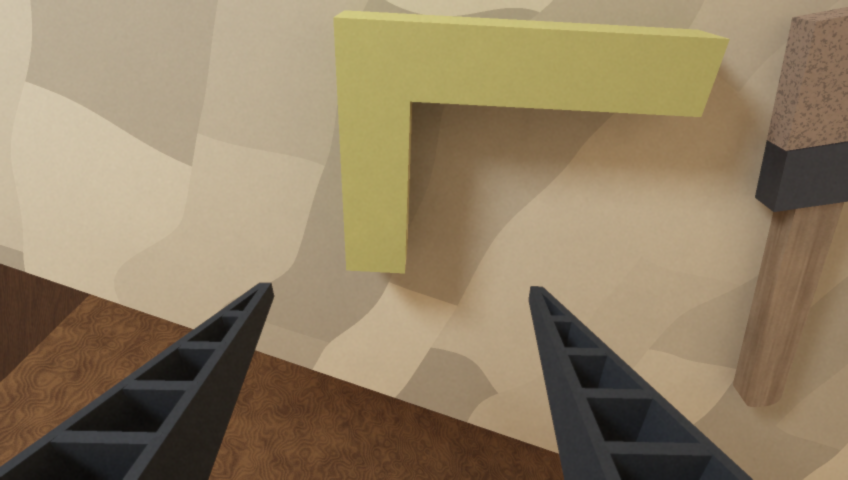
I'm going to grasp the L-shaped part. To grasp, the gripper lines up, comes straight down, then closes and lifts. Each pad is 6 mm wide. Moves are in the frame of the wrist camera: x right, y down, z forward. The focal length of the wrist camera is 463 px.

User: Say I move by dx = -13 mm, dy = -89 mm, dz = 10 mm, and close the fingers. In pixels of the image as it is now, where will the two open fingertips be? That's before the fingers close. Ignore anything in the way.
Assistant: (244, 26) and (483, 27)

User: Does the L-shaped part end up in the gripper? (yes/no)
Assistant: no
